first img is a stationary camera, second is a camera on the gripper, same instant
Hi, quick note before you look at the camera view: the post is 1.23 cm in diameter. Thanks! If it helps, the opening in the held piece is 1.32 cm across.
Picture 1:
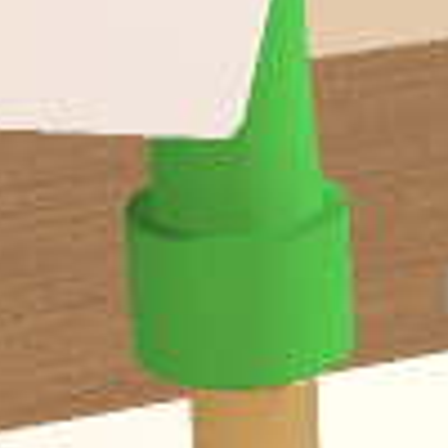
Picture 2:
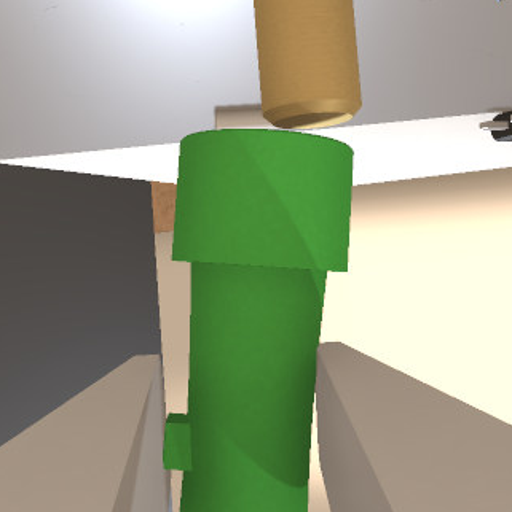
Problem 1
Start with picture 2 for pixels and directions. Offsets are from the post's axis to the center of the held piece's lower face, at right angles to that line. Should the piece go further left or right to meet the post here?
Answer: right
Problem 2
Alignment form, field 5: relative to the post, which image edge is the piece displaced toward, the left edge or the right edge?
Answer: Left edge
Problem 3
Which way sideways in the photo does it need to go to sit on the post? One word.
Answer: right
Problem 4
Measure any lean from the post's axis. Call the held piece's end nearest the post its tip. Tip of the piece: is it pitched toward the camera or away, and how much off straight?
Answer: Away, 1.9°
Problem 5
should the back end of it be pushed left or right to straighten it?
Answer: right
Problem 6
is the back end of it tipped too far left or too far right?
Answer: left
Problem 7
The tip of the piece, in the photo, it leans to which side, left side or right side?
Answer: right
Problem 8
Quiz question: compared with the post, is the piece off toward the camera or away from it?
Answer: Toward it
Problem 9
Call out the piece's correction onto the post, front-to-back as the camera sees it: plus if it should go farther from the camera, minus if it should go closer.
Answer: +1.5 mm
